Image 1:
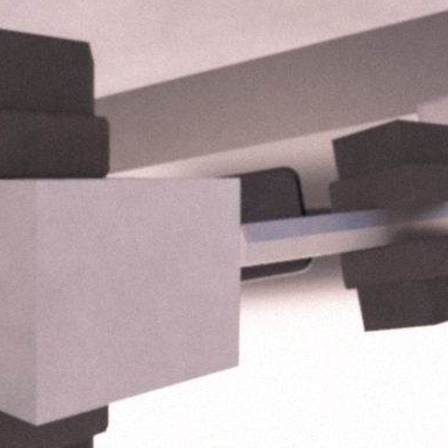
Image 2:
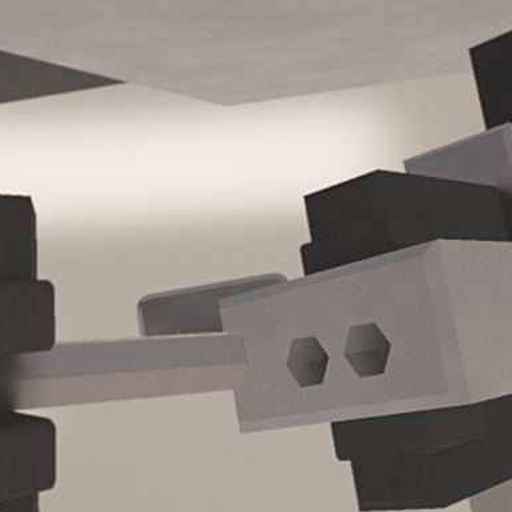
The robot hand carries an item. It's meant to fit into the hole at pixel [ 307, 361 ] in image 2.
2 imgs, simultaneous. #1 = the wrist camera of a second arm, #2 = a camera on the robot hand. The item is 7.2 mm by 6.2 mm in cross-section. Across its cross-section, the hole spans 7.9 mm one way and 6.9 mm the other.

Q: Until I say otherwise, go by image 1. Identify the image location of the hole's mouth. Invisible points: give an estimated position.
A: (155, 271)
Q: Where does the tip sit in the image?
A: (238, 246)
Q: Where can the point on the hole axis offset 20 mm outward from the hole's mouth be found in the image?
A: (265, 256)
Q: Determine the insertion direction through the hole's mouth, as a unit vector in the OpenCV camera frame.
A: [-0.64, 0.00, -0.77]
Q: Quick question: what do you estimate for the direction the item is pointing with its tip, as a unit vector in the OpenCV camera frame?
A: [-0.85, 0.06, -0.53]
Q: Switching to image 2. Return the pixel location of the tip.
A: (236, 359)
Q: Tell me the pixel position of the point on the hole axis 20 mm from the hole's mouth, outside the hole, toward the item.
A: (203, 375)
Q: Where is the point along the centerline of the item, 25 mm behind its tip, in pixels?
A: (14, 376)
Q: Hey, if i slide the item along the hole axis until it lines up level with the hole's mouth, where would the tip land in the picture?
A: (345, 345)
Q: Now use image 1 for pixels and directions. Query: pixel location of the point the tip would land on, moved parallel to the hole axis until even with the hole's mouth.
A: (122, 259)
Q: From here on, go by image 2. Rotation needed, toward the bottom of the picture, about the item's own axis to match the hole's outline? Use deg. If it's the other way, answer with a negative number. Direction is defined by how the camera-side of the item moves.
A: -12.4
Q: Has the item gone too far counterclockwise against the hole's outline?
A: No
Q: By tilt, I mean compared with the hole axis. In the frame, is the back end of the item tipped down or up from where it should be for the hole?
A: up
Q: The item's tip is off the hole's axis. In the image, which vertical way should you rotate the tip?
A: Up
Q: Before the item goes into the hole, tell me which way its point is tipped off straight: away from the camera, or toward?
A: Toward
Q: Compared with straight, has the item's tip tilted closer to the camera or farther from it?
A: Closer to the camera.
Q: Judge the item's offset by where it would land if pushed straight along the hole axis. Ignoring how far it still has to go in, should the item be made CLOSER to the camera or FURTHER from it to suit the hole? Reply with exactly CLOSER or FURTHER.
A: FURTHER
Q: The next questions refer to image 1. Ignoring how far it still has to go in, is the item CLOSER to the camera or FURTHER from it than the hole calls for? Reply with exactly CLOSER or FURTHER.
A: FURTHER
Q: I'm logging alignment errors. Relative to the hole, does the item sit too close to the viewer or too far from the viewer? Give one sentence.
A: It sits too far from the viewer.
